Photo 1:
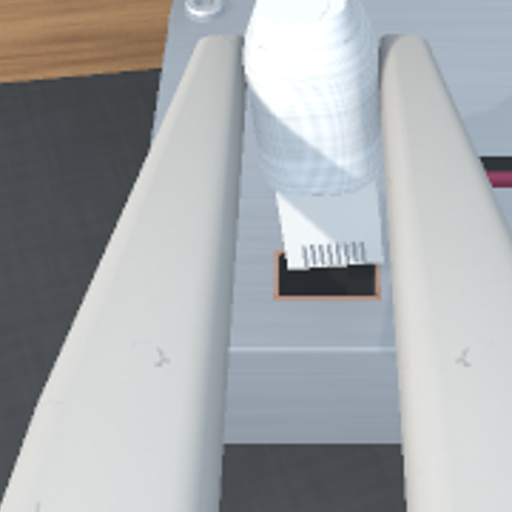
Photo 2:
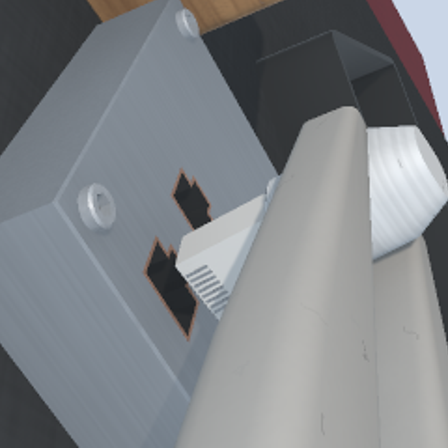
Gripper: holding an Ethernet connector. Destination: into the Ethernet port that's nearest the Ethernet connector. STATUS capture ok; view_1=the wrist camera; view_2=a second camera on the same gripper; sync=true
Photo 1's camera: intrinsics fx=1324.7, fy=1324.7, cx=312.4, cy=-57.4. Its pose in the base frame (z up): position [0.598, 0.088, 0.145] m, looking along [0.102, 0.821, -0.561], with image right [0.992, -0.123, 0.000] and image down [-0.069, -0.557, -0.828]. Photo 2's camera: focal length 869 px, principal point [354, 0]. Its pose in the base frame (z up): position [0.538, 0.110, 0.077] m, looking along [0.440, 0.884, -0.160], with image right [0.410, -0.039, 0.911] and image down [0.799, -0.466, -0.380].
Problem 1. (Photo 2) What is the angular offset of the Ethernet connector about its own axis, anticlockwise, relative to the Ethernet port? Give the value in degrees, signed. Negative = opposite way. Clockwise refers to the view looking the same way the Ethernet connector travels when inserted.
0
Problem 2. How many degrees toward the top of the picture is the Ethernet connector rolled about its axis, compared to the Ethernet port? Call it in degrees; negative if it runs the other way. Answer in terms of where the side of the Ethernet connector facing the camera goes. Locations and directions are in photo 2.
0
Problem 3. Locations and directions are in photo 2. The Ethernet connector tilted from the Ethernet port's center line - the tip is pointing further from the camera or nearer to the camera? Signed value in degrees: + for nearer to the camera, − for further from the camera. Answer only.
-1
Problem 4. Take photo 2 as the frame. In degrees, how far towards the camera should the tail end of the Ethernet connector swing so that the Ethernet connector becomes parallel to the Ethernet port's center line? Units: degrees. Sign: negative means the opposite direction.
-1
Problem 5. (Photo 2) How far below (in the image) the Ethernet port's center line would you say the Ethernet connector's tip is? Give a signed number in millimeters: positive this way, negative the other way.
0
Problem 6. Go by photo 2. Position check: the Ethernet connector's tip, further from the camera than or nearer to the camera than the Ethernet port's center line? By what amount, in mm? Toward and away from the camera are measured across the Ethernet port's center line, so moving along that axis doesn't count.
Further, 1 mm
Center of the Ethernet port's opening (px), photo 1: [327, 274]
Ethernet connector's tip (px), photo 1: [335, 247]
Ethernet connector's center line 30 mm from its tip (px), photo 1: [309, 52]
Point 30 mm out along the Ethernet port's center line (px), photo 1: [328, 90]
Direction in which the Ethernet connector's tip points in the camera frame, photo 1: [0.11, 0.85, 0.52]
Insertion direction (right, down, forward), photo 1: [0.00, 0.83, 0.56]
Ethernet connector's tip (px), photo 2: [200, 280]
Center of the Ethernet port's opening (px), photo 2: [172, 288]
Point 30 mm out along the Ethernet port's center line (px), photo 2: [365, 216]
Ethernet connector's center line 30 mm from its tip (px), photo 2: [383, 186]
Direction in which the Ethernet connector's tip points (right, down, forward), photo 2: [-0.86, 0.48, 0.16]
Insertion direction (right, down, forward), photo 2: [-0.91, 0.38, 0.16]
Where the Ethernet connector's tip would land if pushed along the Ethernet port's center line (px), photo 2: [176, 289]
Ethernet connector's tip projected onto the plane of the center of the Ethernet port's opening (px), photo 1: [335, 269]
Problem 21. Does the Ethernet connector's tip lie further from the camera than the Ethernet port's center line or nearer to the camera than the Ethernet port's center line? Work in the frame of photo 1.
Further
